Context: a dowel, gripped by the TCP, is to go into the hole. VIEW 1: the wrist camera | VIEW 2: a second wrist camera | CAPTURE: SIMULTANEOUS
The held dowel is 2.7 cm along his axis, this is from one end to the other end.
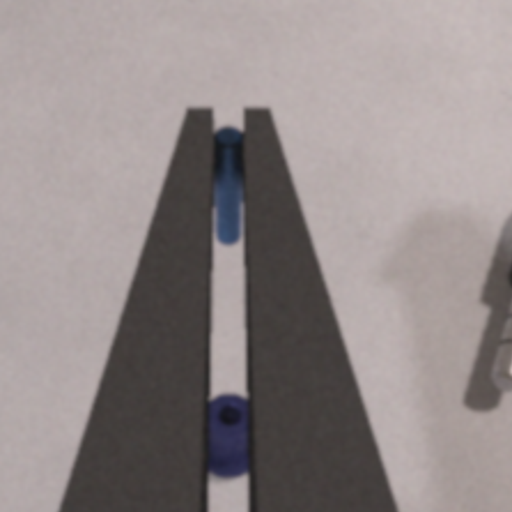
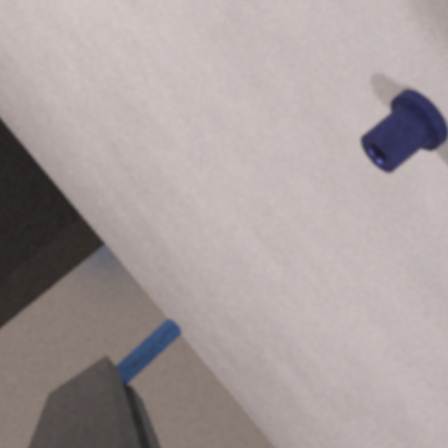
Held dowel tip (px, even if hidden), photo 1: (228, 236)
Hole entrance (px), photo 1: (229, 414)
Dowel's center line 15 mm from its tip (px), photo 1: (228, 182)
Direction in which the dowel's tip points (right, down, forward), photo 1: [0.00, 0.66, 0.75]
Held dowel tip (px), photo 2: (175, 325)
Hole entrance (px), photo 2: (377, 154)
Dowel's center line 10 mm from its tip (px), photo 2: (140, 357)
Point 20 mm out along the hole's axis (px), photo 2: (302, 214)
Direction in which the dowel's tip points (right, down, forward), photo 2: [0.73, -0.67, 0.14]
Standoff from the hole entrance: 55.1 mm
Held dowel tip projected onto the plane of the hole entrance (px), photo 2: (383, 156)
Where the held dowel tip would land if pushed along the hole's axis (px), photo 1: (226, 422)

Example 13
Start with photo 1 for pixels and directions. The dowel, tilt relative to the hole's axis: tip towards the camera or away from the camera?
Away

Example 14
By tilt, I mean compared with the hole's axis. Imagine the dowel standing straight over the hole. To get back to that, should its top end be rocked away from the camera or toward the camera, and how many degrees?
Away from the camera, 8 degrees.

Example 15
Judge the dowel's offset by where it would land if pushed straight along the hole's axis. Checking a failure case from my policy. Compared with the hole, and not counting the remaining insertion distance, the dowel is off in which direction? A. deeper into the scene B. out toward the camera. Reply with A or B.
B

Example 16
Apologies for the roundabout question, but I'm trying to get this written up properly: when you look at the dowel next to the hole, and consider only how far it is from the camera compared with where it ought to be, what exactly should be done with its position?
Move it farther from the camera

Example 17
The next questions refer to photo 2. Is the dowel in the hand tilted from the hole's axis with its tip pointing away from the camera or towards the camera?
Away
